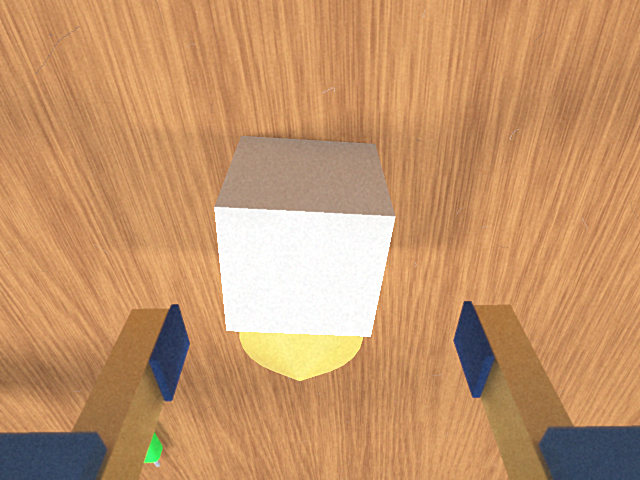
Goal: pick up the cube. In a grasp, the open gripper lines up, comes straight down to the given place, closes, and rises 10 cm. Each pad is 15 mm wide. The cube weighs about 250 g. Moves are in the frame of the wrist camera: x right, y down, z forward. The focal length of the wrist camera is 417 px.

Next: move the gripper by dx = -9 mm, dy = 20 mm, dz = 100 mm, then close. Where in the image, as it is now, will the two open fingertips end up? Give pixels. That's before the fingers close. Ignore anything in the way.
(230, 324) and (373, 322)

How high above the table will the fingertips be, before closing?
46 mm

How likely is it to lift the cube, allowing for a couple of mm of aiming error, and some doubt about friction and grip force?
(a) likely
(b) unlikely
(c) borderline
b

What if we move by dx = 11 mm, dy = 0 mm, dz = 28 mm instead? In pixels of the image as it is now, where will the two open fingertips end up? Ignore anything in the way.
(246, 306) and (463, 304)

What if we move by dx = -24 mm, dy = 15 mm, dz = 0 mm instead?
(94, 381) and (366, 378)

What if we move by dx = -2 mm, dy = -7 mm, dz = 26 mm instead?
(204, 287) and (424, 284)

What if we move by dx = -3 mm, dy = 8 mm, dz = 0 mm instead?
(174, 355) and (447, 352)

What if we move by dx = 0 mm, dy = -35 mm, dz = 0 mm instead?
(184, 190) and (456, 187)

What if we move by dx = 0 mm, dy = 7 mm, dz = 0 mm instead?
(184, 350) and (456, 347)

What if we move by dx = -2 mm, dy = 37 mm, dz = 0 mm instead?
(176, 464) and (448, 461)
